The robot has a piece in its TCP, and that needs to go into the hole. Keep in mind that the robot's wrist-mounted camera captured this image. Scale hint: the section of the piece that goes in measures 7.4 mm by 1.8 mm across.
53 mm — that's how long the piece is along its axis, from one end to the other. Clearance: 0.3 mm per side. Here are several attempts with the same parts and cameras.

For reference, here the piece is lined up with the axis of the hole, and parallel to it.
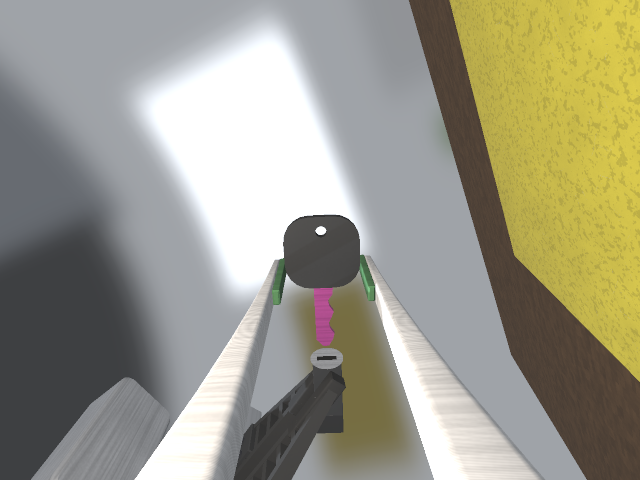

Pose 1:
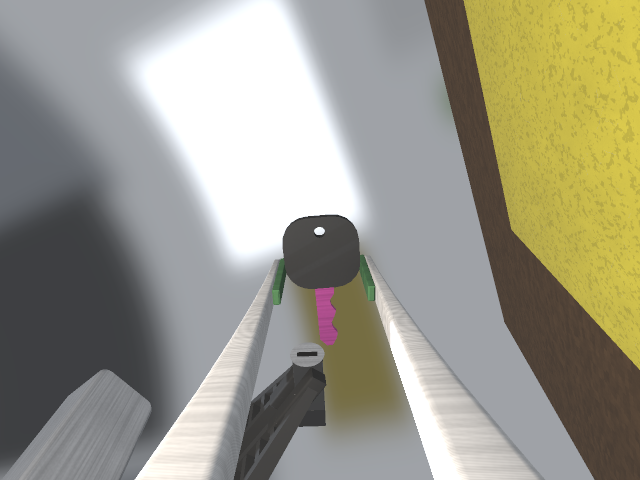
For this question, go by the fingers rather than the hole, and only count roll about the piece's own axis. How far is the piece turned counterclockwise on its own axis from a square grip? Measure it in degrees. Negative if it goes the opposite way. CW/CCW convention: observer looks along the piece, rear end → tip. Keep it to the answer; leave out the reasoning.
0
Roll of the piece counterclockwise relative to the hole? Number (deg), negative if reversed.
0
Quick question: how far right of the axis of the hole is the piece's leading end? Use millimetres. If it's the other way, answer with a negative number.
9.2
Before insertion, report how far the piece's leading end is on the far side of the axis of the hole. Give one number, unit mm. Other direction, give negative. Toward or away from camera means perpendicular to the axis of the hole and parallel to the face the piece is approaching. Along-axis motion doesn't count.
4.9
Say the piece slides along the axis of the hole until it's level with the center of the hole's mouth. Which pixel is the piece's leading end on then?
(330, 344)
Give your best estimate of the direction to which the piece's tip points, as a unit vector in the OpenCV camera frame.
[0.09, 0.94, 0.32]

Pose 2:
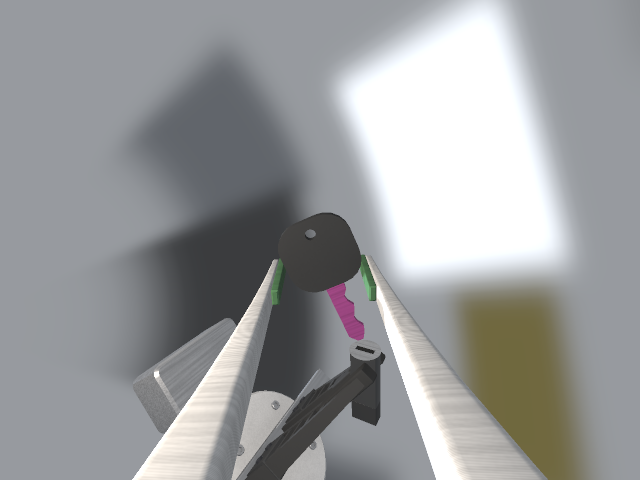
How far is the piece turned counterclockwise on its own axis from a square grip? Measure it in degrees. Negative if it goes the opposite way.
0
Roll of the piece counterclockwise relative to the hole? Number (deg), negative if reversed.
29
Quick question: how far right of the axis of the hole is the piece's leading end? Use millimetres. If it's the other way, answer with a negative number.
-1.8
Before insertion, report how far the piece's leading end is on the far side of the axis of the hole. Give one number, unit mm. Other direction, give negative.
-5.5
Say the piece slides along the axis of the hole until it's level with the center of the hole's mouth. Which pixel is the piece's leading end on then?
(361, 358)
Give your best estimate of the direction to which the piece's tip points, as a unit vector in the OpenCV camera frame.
[0.42, 0.87, 0.27]

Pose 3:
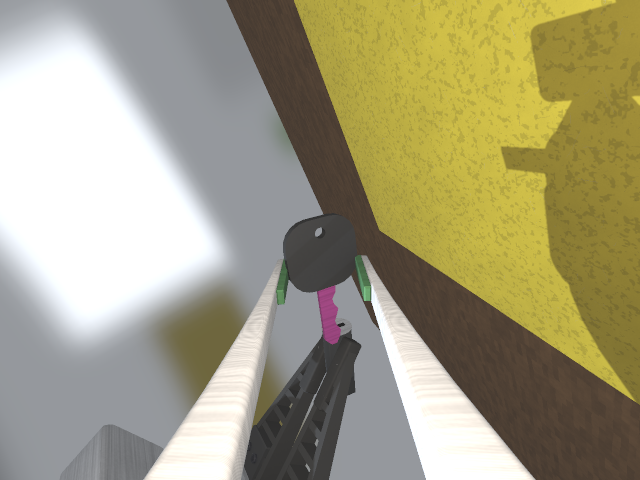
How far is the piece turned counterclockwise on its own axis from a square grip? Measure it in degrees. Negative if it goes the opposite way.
24
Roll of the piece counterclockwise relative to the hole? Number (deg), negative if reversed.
-2
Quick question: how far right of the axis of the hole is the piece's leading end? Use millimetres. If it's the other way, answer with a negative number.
-1.6
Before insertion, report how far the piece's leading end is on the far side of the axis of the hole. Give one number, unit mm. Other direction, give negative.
-11.1
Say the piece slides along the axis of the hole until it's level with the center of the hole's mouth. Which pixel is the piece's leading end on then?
(333, 342)
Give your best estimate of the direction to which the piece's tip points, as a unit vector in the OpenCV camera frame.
[0.14, 0.93, 0.34]
